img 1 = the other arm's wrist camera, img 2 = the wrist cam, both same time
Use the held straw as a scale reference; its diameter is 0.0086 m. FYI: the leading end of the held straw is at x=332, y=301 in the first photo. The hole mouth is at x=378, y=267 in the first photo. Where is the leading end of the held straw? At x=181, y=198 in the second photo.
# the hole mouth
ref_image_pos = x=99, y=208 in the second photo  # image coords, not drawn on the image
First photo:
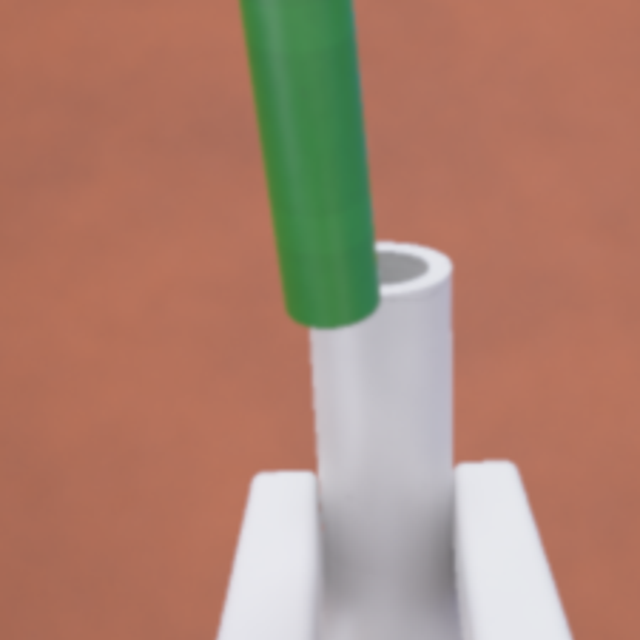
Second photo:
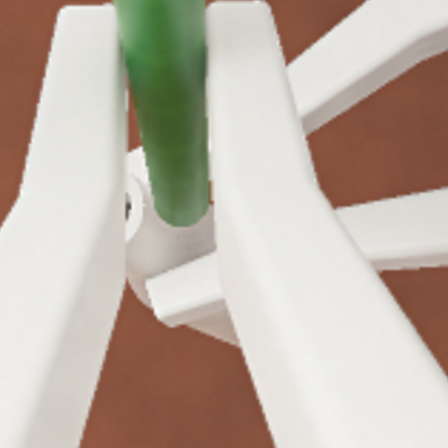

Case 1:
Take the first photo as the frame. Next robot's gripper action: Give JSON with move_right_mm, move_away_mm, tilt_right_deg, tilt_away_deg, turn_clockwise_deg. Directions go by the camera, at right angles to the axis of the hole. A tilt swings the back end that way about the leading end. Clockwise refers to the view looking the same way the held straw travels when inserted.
{"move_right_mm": 4.4, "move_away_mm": 12.8, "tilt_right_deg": 3, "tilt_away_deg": 13, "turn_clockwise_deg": 0}
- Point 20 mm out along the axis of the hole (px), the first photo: x=371, y=57
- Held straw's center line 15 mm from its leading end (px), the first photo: x=314, y=147
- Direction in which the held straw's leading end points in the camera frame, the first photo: [0.06, 0.75, 0.66]
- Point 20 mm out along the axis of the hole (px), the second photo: x=56, y=182
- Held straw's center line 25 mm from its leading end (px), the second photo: x=177, y=157
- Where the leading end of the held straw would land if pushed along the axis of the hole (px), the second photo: x=184, y=200
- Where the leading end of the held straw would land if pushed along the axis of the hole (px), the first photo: x=333, y=319

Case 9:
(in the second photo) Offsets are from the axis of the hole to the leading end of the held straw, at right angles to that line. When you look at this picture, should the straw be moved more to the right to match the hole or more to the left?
left
